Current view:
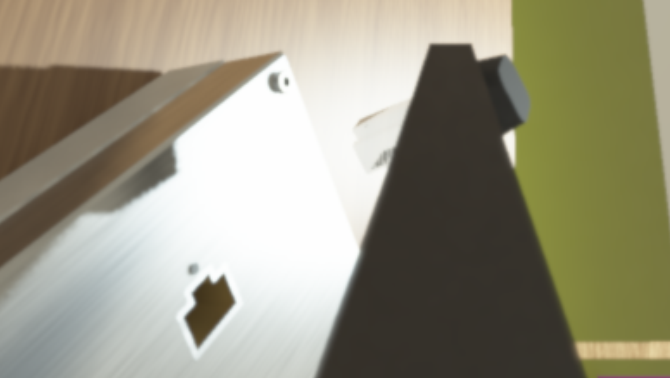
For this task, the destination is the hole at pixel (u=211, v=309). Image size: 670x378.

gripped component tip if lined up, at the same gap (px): [304, 306]

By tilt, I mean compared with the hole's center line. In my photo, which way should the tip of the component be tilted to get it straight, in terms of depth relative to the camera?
Away from the camera

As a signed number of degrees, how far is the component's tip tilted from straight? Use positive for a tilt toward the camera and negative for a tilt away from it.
+3°

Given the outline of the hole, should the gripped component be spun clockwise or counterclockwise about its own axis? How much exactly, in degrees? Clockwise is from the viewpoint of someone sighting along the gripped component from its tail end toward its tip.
counterclockwise, 1°

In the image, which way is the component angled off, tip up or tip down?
Tip down
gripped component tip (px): [367, 147]
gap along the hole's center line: 21 mm
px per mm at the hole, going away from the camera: 4.0
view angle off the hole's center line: 47°

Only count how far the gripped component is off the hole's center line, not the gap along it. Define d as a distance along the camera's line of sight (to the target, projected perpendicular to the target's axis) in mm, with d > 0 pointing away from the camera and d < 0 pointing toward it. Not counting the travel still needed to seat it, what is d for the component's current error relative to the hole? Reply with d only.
22

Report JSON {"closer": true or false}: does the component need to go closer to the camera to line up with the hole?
{"closer": true}
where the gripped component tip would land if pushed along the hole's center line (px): [286, 157]

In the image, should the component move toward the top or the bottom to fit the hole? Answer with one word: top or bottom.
bottom
